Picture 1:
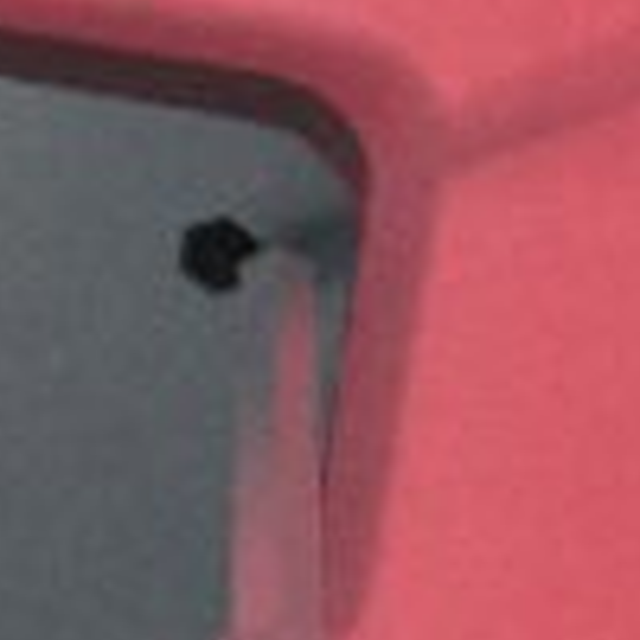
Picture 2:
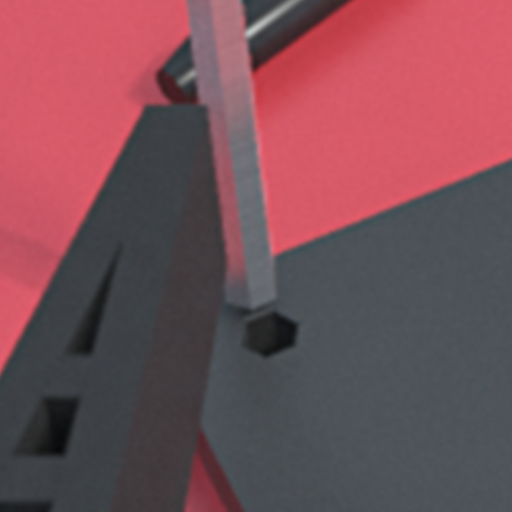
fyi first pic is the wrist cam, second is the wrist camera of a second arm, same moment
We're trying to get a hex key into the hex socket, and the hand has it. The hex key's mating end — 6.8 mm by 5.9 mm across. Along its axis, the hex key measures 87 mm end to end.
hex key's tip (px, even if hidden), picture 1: (276, 278)
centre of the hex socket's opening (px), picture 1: (221, 257)
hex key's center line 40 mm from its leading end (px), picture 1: (276, 586)
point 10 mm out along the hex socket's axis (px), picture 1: (201, 315)
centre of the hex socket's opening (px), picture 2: (269, 332)
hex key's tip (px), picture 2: (252, 293)
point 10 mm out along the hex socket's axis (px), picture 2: (262, 277)
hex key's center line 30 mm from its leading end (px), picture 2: (226, 95)
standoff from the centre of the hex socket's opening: 0.002 m
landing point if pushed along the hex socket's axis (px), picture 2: (253, 303)
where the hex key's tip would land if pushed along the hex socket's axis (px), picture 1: (280, 267)
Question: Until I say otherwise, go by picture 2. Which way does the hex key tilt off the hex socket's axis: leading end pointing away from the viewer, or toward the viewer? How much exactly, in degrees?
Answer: toward, 8.7°
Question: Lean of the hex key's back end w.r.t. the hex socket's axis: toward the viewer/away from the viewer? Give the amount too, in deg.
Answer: away, 8.7°
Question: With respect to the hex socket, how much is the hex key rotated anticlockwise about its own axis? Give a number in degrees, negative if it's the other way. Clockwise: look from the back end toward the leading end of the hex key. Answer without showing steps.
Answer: 7.0
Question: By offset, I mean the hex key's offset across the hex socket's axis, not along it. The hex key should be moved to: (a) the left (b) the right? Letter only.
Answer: b
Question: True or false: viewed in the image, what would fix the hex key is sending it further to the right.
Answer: True
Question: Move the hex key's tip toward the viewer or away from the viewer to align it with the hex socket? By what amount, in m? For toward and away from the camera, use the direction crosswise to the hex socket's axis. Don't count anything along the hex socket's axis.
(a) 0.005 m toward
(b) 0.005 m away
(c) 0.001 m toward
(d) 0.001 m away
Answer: a
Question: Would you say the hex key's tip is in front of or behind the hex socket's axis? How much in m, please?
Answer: behind, 0.005 m
